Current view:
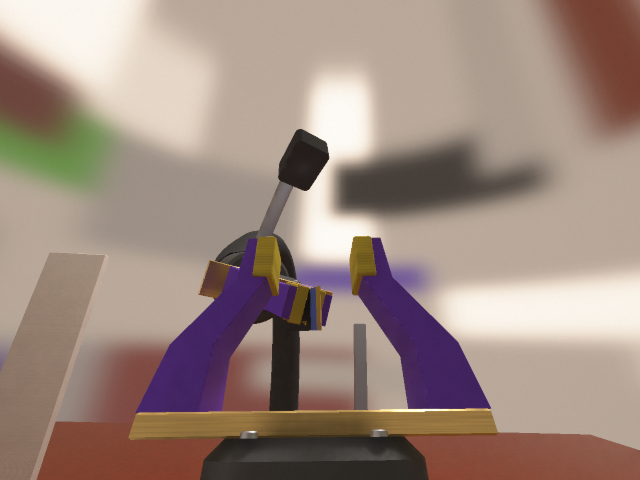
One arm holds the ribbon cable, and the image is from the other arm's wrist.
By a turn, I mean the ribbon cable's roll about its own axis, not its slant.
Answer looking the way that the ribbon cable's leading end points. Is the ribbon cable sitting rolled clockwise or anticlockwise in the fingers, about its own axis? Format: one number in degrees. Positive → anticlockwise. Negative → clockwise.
-11
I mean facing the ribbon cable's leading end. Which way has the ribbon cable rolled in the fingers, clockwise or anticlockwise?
Anticlockwise
